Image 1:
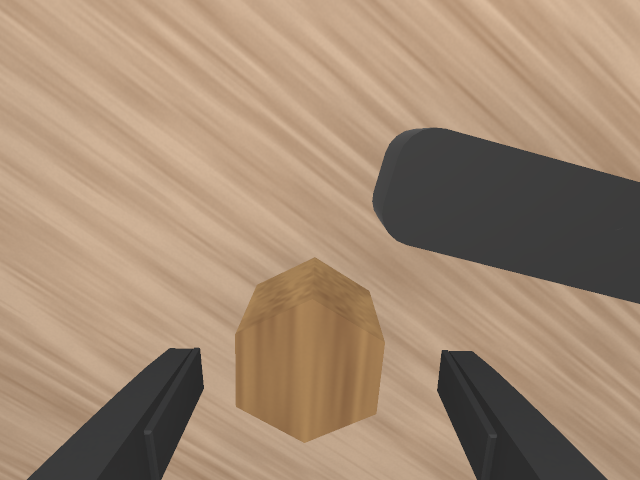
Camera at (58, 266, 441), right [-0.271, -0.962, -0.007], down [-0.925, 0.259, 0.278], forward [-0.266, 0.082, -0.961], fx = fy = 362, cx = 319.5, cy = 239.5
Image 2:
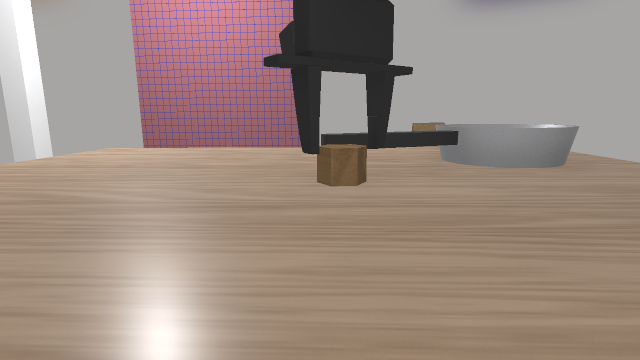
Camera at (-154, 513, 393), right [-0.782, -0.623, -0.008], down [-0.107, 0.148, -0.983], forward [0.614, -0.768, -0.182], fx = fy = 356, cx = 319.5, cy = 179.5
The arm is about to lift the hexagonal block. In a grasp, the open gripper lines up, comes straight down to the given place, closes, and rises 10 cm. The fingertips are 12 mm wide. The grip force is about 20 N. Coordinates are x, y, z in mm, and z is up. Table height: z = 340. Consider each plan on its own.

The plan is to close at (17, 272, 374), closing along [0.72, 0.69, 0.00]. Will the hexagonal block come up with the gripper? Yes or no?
No

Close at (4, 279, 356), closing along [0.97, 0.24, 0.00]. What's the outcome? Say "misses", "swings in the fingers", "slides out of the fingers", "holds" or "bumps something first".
holds

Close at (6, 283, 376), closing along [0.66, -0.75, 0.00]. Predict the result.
The fingers miss it, and close on air.

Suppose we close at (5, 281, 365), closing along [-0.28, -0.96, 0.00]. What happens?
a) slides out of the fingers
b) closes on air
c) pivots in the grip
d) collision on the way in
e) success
e

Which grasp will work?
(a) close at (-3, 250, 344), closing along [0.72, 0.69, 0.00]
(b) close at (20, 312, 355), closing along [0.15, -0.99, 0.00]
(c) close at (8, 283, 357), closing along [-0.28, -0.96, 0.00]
(c)

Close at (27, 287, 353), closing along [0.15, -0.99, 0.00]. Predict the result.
A finger hits the pan on the way in.
